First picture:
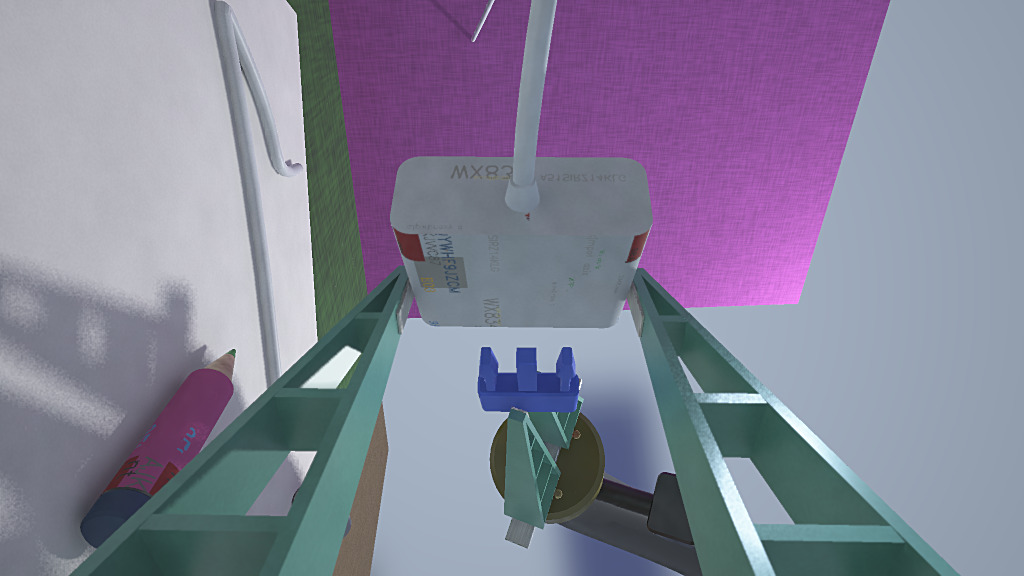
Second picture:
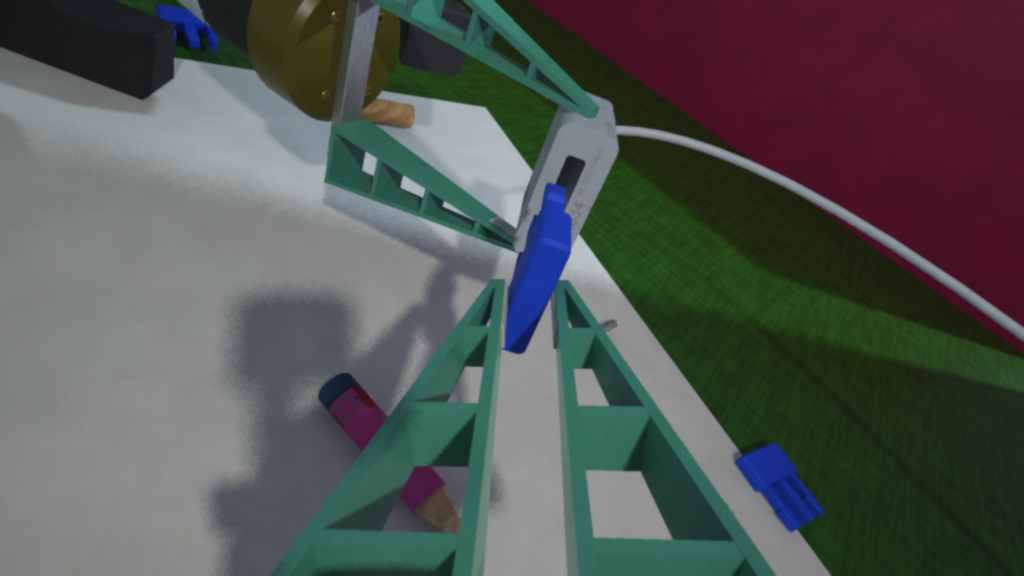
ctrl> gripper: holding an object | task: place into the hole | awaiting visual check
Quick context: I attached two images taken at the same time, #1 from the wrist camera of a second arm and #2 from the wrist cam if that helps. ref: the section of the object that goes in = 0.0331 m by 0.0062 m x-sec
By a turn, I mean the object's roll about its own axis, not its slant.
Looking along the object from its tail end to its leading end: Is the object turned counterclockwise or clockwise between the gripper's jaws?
Clockwise
